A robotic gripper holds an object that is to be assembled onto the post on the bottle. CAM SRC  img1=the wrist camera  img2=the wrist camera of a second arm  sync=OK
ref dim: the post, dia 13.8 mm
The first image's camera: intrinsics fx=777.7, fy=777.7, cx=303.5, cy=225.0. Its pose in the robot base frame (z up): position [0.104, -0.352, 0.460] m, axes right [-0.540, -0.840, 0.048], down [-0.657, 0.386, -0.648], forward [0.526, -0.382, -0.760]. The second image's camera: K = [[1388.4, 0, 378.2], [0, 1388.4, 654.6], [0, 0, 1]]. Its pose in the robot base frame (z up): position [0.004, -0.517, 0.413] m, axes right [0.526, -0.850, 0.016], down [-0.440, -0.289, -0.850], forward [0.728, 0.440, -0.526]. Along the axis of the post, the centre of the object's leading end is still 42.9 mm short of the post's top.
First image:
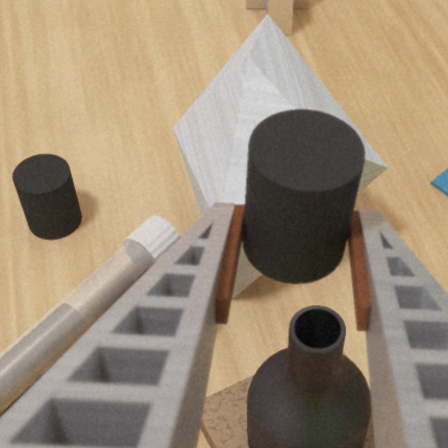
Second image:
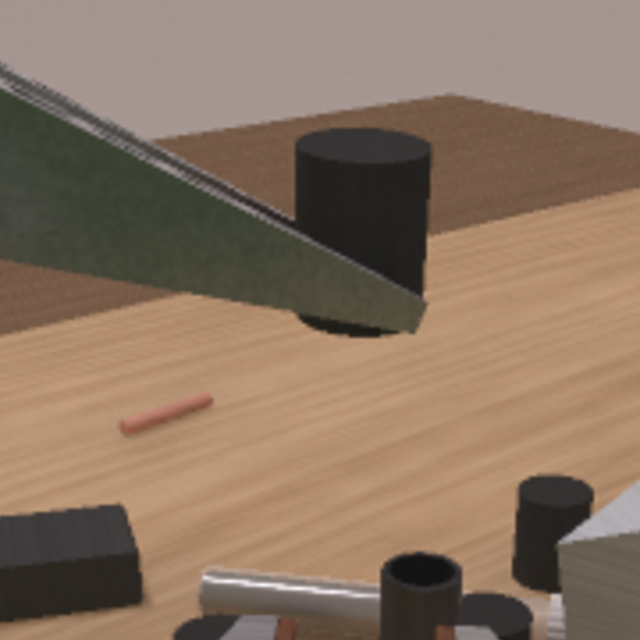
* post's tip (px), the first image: [317, 328]
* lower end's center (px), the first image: [293, 243]
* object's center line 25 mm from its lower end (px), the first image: [307, 149]
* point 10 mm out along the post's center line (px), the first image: [320, 304]
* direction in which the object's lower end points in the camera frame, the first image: [-0.10, 0.65, 0.76]
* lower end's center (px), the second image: [358, 314]
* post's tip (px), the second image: [421, 570]
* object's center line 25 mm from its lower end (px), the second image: [364, 147]
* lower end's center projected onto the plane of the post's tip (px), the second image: [356, 561]
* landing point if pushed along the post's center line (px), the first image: [286, 359]
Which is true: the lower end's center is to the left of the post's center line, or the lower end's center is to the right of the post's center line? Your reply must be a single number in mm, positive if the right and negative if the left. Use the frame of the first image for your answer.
-6.7
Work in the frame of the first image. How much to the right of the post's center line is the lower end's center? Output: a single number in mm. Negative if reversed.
-6.7
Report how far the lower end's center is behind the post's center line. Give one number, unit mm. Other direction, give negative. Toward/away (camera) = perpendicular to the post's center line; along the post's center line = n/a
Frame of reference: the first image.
-9.3
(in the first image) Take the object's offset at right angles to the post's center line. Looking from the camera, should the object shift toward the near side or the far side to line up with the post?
Far side
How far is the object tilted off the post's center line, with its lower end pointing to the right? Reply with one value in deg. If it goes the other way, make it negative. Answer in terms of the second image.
-1
